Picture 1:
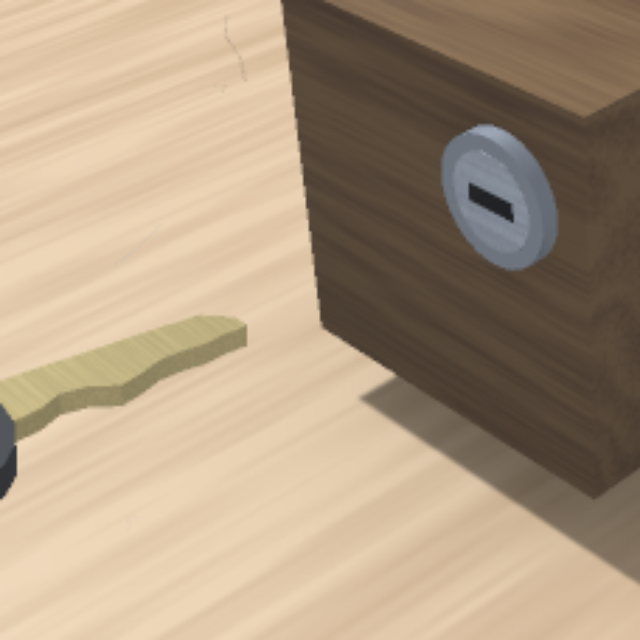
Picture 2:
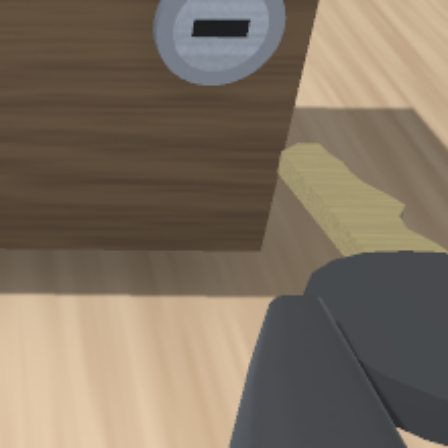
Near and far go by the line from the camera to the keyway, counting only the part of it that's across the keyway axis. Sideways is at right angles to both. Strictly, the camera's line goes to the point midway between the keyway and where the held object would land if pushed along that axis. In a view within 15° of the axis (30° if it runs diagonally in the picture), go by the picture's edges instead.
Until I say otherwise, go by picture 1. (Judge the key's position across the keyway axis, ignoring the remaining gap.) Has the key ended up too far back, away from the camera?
No

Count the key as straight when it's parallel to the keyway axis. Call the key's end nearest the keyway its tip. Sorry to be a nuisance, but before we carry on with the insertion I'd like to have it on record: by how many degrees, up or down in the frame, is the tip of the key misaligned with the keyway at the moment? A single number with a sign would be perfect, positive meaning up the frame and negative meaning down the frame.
-8°

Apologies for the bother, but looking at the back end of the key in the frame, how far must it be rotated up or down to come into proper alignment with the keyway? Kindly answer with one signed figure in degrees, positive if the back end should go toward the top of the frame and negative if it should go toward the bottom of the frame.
-8°

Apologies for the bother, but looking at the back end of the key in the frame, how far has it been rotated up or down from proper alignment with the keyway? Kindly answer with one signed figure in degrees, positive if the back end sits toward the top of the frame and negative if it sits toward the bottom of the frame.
+8°

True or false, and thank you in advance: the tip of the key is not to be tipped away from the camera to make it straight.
True

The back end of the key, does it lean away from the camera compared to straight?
No
